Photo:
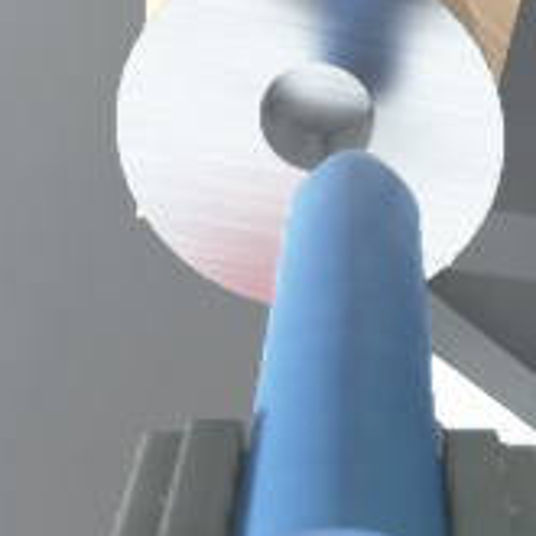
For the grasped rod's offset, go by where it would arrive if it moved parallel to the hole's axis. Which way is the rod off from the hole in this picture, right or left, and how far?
Right, 8.6 mm
